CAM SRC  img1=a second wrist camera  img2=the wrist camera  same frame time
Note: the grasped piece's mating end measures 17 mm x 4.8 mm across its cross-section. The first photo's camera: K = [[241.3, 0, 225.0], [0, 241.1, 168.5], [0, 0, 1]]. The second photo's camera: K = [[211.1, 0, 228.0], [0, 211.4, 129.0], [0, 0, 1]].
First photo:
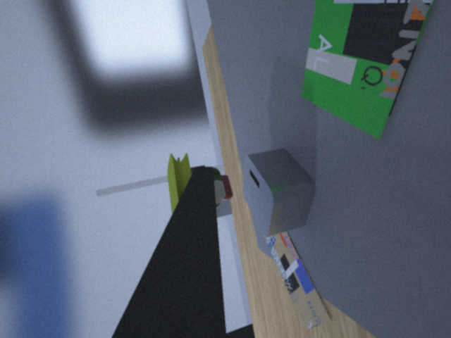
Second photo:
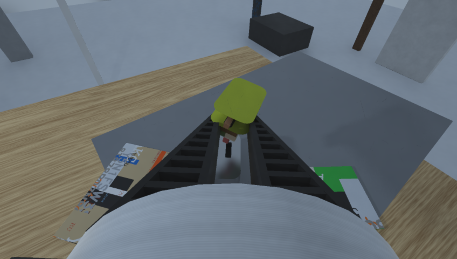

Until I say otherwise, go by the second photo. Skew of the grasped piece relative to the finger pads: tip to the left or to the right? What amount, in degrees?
Left, 13°

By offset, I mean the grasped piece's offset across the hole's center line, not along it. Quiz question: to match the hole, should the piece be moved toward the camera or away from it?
Away from it

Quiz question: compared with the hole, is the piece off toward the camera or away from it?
Toward it

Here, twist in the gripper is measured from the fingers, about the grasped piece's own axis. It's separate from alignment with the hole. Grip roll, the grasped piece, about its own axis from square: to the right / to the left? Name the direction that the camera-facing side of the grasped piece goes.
Left

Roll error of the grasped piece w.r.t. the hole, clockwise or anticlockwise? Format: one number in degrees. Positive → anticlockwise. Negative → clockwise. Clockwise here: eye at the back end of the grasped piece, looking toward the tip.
-20

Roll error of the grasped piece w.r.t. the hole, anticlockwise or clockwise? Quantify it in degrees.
Clockwise, 20°

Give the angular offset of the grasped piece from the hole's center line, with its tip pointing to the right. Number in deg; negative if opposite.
-13

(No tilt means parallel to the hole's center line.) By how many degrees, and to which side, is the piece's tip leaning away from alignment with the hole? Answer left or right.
13 degrees, left
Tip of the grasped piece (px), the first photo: [229, 186]
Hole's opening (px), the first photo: [254, 178]
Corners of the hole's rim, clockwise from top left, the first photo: [250, 168], [259, 183], [259, 189], [249, 173]
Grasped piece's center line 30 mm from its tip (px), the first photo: [186, 188]
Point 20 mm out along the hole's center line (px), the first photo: [228, 184]
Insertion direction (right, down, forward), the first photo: [0.95, -0.20, 0.23]
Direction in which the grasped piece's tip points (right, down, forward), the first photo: [0.93, -0.02, 0.37]
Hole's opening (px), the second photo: [228, 149]
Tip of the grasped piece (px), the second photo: [228, 136]
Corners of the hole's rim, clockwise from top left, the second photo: [226, 142], [231, 142], [231, 157], [225, 157]
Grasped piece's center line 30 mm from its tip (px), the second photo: [238, 108]
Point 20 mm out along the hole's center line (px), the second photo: [228, 133]
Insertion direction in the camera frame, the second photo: [-0.01, 0.70, 0.71]
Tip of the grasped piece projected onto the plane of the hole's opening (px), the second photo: [228, 151]
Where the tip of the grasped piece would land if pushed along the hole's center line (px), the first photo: [255, 180]

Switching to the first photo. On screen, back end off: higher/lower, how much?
Higher, 9°

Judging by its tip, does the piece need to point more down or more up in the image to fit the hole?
up

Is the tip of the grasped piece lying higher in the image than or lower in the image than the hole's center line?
Lower
